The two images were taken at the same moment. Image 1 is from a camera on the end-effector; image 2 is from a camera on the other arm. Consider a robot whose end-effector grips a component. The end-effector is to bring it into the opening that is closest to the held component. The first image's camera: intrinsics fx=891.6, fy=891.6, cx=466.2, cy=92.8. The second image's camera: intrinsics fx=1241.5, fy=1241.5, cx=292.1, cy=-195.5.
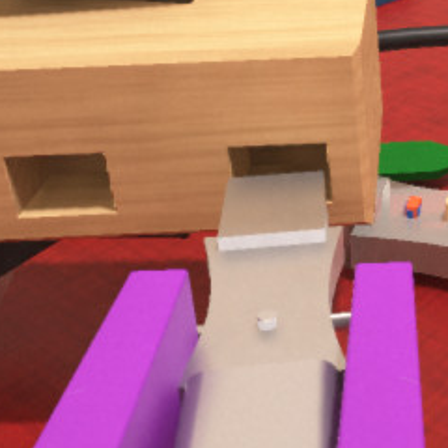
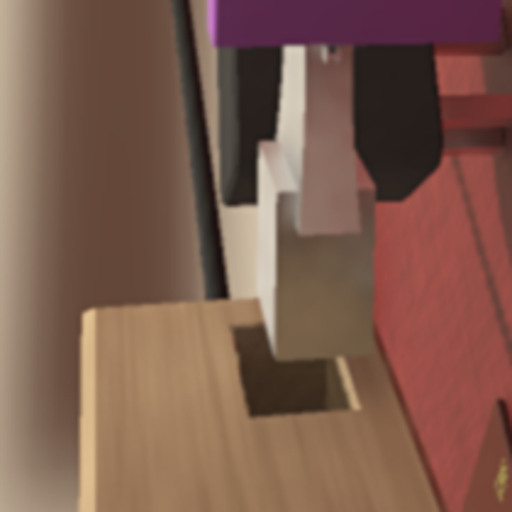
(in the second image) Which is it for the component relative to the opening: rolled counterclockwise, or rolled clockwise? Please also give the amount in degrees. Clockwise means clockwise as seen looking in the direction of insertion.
clockwise, 1°

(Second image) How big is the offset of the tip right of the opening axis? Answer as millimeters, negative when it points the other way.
2

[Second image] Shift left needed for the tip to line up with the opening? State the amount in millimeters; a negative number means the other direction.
2

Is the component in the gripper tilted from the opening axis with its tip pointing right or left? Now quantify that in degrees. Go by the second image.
right, 1°

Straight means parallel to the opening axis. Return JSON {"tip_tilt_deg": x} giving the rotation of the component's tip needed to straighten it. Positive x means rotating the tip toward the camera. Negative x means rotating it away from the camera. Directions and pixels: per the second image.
{"tip_tilt_deg": -6}

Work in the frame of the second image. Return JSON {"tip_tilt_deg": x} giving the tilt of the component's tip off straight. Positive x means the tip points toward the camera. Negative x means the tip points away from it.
{"tip_tilt_deg": 6}

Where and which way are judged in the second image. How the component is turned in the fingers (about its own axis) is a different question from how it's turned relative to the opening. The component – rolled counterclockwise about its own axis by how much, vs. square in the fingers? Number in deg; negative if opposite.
0
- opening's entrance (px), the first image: (280, 175)
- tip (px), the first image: (279, 200)
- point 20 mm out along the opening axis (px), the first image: (258, 255)
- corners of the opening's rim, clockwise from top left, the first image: (227, 148), (326, 143), (331, 201), (236, 206)
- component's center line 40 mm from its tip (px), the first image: (264, 405)
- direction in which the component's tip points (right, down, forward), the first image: [-0.15, -0.41, 0.90]
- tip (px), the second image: (312, 324)
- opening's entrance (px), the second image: (291, 364)
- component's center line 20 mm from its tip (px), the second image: (315, 113)
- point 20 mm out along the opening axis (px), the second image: (296, 162)
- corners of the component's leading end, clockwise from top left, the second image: (259, 296), (344, 292), (369, 355), (275, 361)
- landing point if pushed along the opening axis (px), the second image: (310, 362)
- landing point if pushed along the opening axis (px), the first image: (282, 186)
